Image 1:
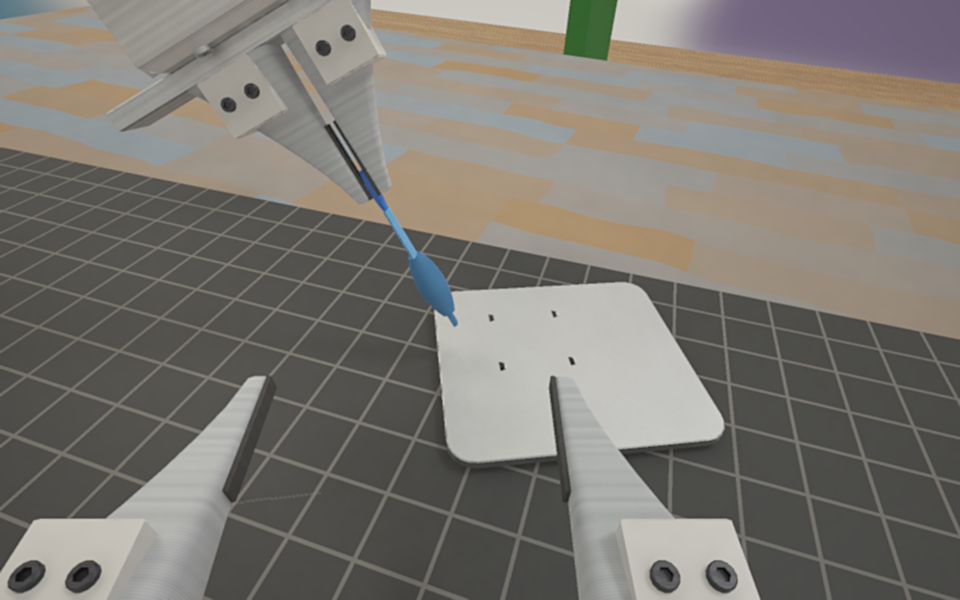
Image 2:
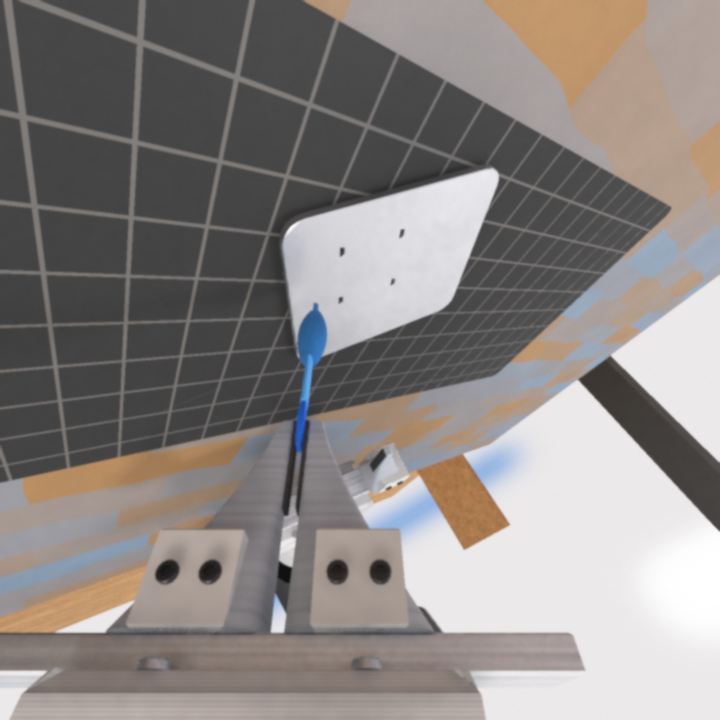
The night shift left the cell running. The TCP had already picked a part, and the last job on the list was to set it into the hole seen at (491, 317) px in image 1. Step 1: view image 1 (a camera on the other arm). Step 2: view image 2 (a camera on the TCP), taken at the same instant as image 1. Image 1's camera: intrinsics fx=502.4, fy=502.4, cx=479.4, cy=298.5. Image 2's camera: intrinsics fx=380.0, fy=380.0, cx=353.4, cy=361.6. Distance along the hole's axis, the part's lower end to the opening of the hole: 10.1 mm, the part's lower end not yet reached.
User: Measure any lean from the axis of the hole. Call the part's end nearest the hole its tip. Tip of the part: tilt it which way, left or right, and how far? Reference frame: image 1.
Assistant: 29° to the left
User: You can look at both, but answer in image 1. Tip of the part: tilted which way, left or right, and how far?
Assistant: 29° to the right
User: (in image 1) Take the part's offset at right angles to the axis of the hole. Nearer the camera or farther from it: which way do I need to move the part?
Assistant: Farther from it.
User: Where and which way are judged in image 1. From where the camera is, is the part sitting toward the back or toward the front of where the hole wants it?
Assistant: front
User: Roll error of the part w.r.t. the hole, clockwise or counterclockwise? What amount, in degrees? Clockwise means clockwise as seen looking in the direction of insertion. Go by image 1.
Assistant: Clockwise, 2°
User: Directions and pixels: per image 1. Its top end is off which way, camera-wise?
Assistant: Away from the camera.
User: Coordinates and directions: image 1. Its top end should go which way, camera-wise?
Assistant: Toward the camera.
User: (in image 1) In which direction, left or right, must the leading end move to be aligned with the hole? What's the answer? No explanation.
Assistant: Right
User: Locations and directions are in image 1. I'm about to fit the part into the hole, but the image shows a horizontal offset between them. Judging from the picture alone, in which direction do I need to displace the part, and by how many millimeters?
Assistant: Right, 14.1 mm.
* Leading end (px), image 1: (456, 323)
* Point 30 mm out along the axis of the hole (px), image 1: (495, 258)
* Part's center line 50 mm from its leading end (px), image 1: (386, 211)
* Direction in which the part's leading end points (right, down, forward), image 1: [0.45, 0.79, 0.41]
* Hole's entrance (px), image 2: (342, 252)
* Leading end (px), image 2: (316, 306)
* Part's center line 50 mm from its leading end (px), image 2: (304, 403)
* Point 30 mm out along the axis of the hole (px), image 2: (380, 305)
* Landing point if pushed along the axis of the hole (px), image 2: (306, 289)
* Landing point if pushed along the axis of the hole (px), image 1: (456, 342)
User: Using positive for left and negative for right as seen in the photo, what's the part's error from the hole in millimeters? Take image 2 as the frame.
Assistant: +20.2 mm
